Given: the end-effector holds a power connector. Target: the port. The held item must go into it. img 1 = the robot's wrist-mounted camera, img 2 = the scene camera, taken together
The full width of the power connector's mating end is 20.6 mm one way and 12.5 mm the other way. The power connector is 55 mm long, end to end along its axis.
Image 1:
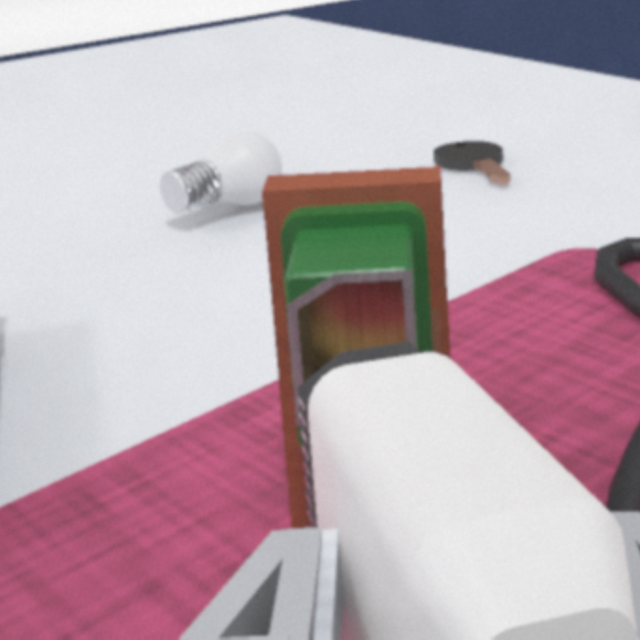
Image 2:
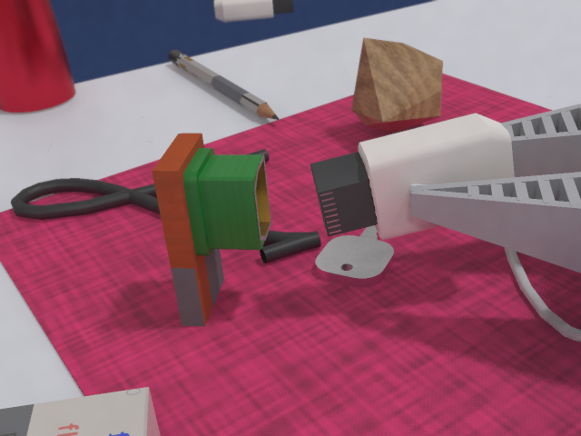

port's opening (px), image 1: [354, 362]
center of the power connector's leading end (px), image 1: [359, 442]
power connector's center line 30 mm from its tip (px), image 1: [443, 575]
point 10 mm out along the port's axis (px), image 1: [351, 403]
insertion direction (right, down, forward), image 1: [0.00, -0.23, 0.97]
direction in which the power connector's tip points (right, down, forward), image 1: [-0.26, -0.07, 0.96]
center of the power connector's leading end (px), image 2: [320, 204]
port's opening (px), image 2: [262, 202]
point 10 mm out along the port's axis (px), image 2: [296, 202]
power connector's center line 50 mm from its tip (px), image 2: [490, 161]
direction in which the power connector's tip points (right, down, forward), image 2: [-0.97, 0.24, 0.02]
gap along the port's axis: 16.5 mm
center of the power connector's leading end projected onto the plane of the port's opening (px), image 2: [263, 204]
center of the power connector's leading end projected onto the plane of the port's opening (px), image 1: [364, 370]
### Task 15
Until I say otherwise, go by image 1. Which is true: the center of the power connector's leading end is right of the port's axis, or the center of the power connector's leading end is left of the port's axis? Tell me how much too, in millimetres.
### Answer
right, 1.2 mm
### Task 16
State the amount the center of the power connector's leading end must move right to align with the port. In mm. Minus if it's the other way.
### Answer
-1.2
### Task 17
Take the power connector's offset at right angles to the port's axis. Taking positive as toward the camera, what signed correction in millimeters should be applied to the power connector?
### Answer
+1.0 mm
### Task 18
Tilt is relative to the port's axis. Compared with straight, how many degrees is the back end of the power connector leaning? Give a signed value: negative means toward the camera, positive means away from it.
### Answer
-10°
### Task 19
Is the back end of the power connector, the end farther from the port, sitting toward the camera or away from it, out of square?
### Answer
Toward the camera
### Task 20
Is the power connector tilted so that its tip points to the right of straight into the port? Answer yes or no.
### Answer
no
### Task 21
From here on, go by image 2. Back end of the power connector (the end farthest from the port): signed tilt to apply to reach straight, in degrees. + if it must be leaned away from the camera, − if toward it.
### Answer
-10°
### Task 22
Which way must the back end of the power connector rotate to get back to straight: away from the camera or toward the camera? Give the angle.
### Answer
Toward the camera, 10°
